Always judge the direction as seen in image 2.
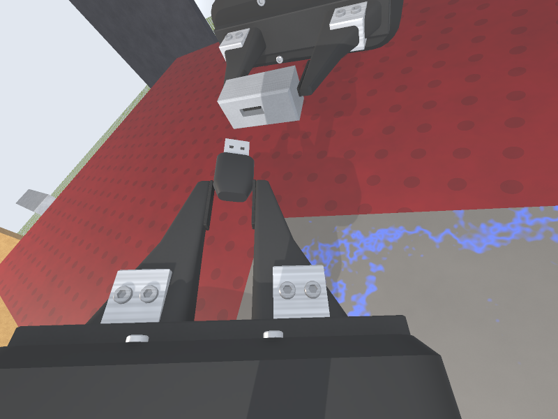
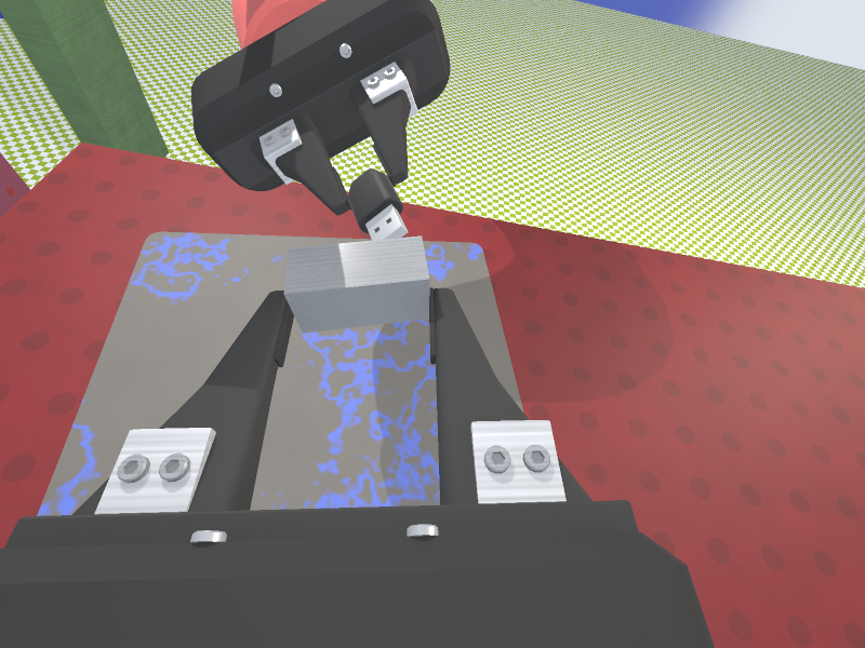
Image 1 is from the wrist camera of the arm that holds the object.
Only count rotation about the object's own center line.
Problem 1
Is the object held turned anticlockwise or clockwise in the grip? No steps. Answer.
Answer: Anticlockwise
